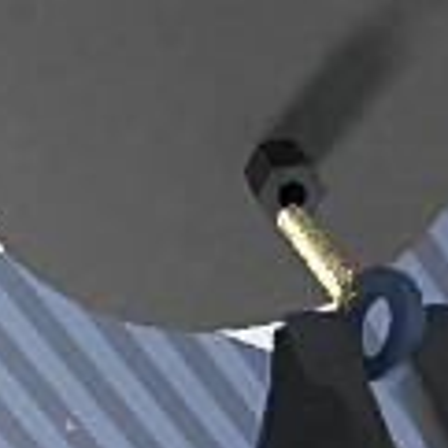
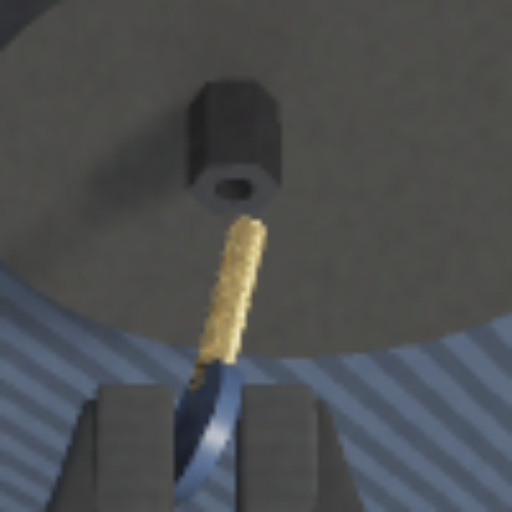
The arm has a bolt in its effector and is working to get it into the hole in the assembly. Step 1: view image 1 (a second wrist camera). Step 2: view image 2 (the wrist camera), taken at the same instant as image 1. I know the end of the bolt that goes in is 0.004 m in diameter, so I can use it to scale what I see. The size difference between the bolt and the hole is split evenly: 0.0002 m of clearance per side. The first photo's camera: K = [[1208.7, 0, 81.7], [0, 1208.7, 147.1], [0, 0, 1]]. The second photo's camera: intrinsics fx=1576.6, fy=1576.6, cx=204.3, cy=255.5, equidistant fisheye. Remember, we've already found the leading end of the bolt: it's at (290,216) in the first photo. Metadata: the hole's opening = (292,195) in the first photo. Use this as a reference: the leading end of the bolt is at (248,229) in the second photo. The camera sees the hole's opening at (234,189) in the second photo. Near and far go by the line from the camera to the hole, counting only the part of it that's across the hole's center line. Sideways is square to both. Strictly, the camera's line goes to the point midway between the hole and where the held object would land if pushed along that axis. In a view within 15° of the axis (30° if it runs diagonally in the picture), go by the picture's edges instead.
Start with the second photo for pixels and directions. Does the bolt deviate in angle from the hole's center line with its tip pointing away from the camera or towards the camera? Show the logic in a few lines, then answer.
If it were straight, the bolt would be seen about 56° from end-on
It's seen about 48° from end-on
Its back end leans 56 - 48 = 8° towards the camera, so its tip points away from the camera
So: Away
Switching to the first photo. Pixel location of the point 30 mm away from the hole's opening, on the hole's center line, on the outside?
(338,281)
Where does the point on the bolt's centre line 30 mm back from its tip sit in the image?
(383,337)
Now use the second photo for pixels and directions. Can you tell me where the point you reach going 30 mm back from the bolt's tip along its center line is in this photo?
(191,452)
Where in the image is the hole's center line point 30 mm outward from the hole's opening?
(236,430)
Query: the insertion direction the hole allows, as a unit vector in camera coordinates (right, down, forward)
[0.00, -0.84, 0.55]
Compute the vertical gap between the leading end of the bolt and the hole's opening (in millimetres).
6.0 mm
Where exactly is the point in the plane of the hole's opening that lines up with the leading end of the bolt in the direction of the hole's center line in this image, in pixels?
(247,184)
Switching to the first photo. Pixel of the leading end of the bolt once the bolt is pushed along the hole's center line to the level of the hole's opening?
(282,201)
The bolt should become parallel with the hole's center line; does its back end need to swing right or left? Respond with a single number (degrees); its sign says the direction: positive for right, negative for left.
-6
